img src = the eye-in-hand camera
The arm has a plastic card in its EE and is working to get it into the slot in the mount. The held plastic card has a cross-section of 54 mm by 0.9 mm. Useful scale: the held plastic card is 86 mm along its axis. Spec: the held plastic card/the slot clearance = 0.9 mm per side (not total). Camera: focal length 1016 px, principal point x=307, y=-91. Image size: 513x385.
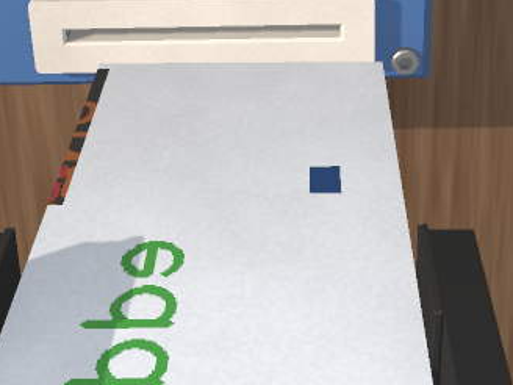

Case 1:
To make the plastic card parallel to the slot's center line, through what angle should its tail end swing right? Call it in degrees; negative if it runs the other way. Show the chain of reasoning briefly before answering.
Leading end at x=241, y=64
50 mm back along its center line: x=223, y=234
If it were straight, that would be at x=223, y=234
The difference has a component of 0.0 px right
At about 6.88 px/mm, that's 0.0 / 6.88 = 0.0 mm
Its tail end leans asin(0.0 / 50) = 0° that way
Answer: 0
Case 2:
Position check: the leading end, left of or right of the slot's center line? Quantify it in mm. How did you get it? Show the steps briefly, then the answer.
Leading end at x=241, y=64, slot at x=203, y=35
Gap along the axis ≈ 12.2 mm
Pushed straight in, it lands at x=244, y=34
Its miss has a component of 40.6 px right
Scale that way ≈ 4.94 px/mm
Offset = 40.6 / 4.94 = 8.2 mm
Answer: 8.2 mm right
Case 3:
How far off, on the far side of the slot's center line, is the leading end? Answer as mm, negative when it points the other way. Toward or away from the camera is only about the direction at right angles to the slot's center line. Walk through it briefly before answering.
Leading end at x=241, y=64, slot at x=203, y=35
Gap along the axis ≈ 12.2 mm
Pushed straight in, it lands at x=244, y=34
Its miss has a component of 6.4 px towards the camera
Scale that way ≈ 4.39 px/mm
Offset = 6.4 / 4.39 = 1.5 mm
Answer: -1.5
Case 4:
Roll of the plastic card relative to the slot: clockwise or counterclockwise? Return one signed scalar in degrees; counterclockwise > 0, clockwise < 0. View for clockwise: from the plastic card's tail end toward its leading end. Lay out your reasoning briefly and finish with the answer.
Across its leading end, its midline runs from x=107, y=64 to x=374, y=63
Matched to the slot, that would run from x=107, y=66 to x=374, y=61
So it's rolled about 1° clockwise
Answer: -1
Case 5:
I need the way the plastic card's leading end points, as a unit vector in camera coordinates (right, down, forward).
[-0.01, -0.36, 0.93]
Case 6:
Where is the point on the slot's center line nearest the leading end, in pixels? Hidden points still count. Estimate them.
x=197, y=65
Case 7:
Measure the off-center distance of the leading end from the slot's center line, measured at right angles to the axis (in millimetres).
8.4
